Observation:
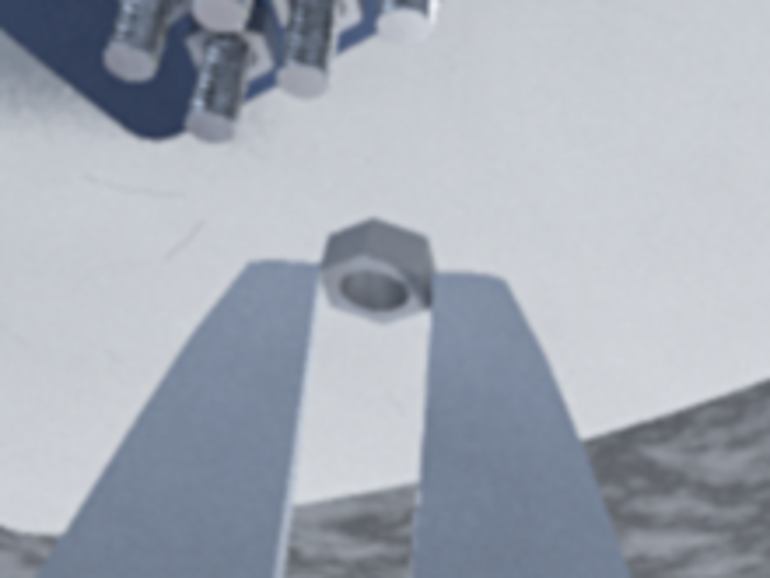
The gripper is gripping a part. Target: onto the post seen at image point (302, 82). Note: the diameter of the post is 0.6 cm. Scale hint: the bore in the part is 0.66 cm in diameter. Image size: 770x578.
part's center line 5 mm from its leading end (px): [373, 290]
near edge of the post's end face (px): [304, 64]
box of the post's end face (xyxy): [276, 64, 329, 100]
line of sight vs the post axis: 47.6°
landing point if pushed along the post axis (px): [398, 97]
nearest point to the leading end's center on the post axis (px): [275, 235]

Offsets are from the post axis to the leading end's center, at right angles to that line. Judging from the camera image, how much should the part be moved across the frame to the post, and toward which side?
10.4 mm toward the left

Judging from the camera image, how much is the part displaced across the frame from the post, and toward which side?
10.4 mm toward the right

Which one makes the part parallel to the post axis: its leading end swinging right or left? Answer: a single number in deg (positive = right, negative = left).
-6.3

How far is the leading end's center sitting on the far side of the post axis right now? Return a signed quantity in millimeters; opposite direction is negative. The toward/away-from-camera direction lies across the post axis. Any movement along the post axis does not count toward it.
0.4
